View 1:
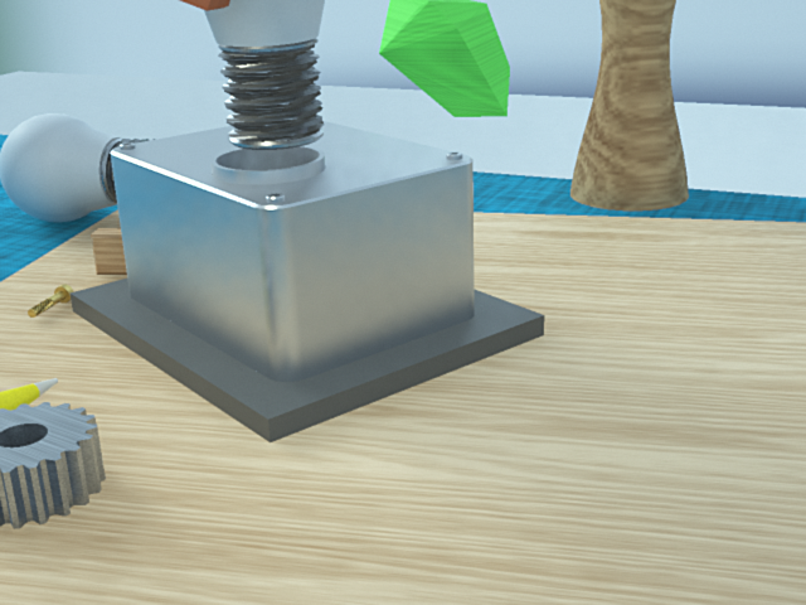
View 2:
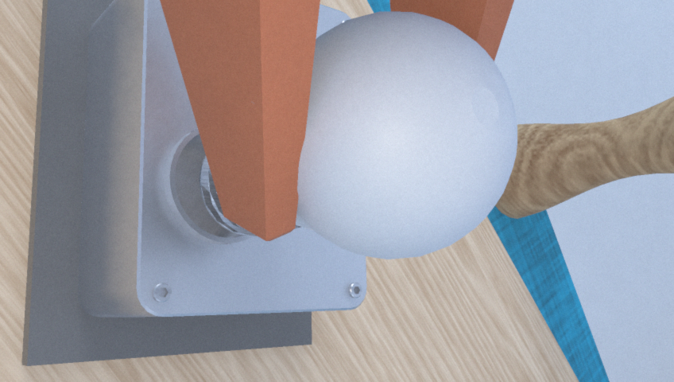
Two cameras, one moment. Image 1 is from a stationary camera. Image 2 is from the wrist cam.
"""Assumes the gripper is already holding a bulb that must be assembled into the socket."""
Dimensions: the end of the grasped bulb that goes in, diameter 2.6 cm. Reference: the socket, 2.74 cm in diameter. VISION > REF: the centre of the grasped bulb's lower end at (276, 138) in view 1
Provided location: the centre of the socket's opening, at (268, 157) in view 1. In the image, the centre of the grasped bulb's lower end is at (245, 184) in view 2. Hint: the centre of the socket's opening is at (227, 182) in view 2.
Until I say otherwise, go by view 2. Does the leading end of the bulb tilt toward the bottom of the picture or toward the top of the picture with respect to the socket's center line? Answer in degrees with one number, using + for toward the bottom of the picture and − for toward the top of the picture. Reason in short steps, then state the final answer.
Leading end at (245, 184)
50 mm back along its center line: (378, 141)
If it were straight, that would be at (382, 140)
The difference has a component of 0.1 px toward the top of the picture
At about 5.51 px/mm, that's 0.1 / 5.51 = 0.0 mm
Its tail end leans asin(0.0 / 50) = 0° that way
So: 0
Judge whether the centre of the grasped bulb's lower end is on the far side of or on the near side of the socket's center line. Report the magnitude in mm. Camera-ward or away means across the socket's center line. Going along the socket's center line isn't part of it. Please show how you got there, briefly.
View 2: leading end at (245, 184), socket at (227, 182)
View 1: leading end at (276, 138), socket at (268, 157)
Let g be the gap along the axis, d the offset away from view 2's camera, and s the offset downward in view 2
s ≈ 2.0 mm
In view 2 it looks 4.0 mm out along the axis: 0.5 g + 0.87 d - 0.01 s = 4.0
In view 1 it looks 4.7 mm out along the axis: 0.97 g + 0.18 d - 0.14 s = 4.7
Solving: g = 4.8 mm, d = 1.9 mm
So: far side, 1.9 mm
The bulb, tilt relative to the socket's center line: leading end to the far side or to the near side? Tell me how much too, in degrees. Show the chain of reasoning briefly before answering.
If it were straight, the bulb would be seen about 31° from end-on
It's seen about 30° from end-on
Its tail end leans 31 - 30 = 1° to the near side, so its leading end points to the far side
So: far side, 1 degree
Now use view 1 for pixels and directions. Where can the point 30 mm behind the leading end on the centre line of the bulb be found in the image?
(266, 22)
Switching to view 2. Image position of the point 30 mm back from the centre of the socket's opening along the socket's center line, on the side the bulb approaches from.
(295, 158)
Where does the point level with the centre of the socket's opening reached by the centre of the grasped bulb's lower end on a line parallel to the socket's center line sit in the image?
(236, 187)
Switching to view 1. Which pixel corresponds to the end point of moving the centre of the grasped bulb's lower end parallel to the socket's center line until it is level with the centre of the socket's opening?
(278, 156)
